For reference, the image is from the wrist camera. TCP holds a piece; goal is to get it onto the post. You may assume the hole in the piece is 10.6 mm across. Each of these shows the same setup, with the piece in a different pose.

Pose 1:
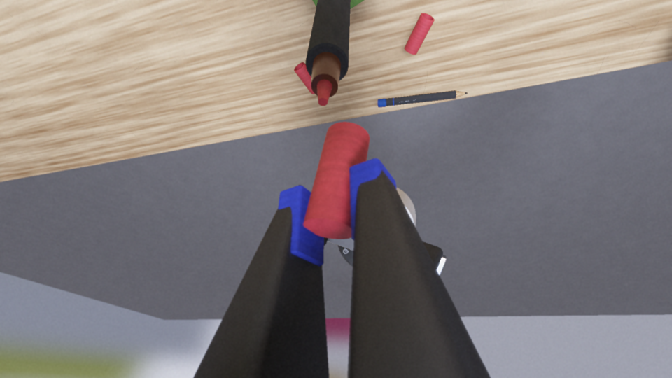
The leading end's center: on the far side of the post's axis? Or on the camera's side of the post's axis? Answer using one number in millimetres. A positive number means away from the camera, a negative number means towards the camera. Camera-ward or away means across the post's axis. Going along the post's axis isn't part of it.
+11.2

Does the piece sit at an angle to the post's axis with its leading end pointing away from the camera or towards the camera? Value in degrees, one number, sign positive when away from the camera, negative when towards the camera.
-7

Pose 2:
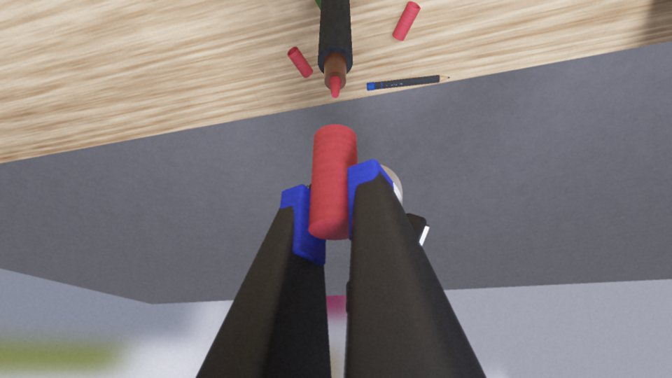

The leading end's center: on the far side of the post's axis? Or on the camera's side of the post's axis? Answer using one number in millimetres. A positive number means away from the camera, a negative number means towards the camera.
0.0

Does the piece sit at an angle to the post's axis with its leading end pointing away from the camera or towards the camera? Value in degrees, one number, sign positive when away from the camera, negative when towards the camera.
0

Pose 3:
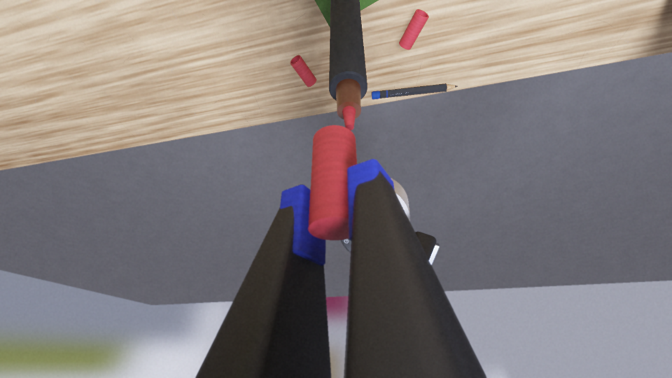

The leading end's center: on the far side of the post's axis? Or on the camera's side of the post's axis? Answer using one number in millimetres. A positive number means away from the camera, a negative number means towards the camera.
+1.0

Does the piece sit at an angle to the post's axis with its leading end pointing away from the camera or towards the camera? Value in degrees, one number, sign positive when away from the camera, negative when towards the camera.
+2

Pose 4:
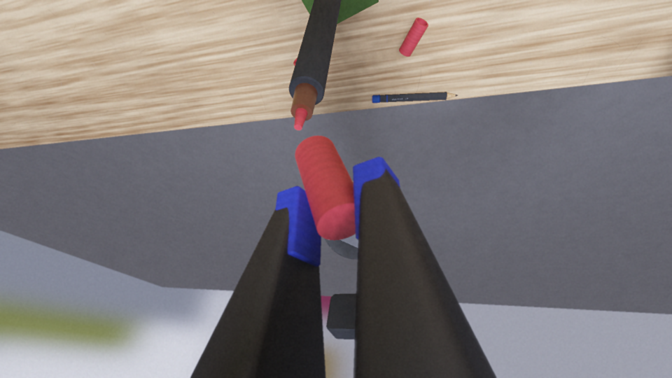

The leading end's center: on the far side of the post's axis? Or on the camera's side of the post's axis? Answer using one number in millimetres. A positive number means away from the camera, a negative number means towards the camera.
-2.4

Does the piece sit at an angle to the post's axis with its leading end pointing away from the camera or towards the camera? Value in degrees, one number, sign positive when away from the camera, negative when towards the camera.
+19

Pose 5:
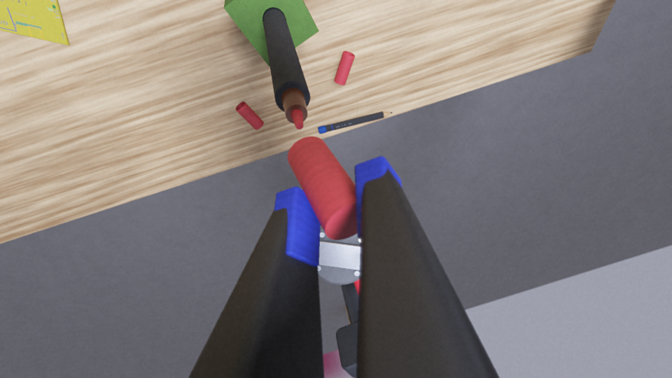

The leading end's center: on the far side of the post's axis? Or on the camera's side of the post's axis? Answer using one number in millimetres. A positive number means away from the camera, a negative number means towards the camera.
+2.4

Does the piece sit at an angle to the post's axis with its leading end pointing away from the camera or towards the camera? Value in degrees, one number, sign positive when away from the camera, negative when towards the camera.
+2

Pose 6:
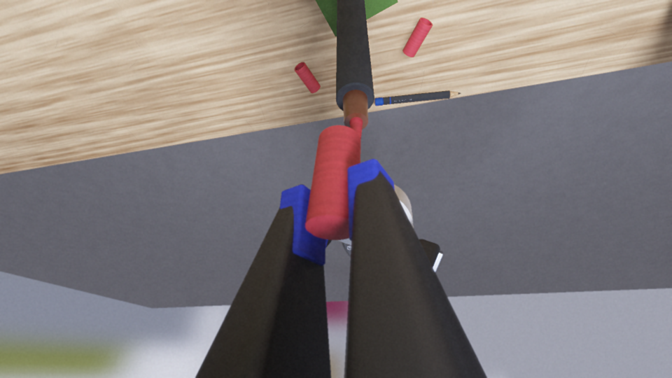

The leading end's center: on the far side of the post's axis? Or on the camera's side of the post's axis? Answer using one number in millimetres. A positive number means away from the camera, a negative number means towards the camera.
-1.2

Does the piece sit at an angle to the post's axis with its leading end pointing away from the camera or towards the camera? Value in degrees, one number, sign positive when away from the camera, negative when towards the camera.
+2

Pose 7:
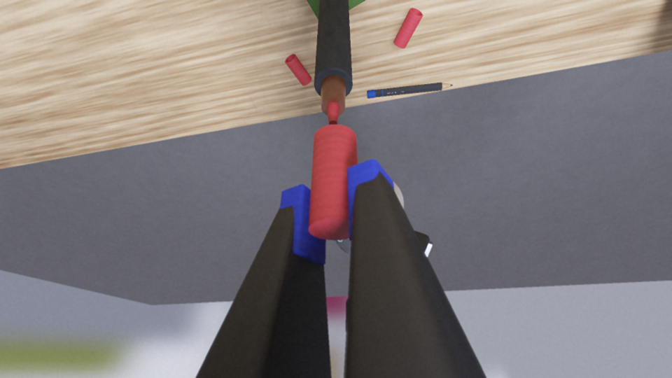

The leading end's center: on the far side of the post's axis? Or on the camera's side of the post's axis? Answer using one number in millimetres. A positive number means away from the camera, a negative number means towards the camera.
+1.3

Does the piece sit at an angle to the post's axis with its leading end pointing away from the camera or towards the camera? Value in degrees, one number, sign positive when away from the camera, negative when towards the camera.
0
